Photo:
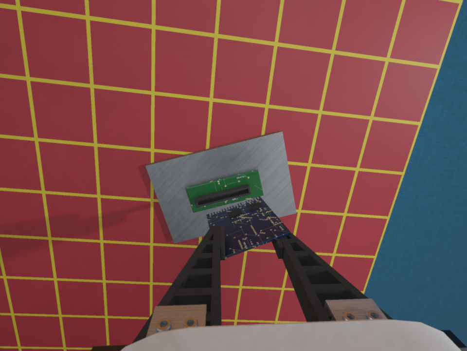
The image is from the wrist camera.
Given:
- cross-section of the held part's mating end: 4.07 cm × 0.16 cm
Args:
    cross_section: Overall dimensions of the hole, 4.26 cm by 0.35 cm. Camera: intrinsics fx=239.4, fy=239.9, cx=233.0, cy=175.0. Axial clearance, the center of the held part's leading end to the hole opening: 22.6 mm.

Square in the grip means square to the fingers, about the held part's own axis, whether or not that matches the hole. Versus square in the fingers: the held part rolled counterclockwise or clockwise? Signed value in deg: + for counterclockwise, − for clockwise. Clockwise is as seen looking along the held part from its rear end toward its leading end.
16.8
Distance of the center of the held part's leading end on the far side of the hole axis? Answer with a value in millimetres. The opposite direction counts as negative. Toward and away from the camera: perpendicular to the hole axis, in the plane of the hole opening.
-2
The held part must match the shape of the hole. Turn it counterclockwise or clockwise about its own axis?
Clockwise
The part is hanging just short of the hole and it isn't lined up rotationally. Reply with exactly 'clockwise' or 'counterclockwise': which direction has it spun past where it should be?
counterclockwise
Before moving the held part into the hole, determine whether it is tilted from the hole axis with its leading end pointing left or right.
Left
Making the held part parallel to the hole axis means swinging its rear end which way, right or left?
Left
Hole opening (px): (222, 197)
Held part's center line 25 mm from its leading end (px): (241, 221)
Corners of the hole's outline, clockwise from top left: (196, 201), (247, 189), (248, 193), (198, 205)
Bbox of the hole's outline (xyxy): [196, 189, 248, 205]
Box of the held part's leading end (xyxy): [206, 196, 259, 216]
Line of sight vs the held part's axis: 26.0°
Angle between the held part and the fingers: 8.2°
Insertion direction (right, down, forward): [-0.06, -0.30, 0.95]
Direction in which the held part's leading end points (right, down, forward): [-0.20, -0.27, 0.94]
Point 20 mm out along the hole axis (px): (223, 208)
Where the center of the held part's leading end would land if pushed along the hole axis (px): (231, 194)
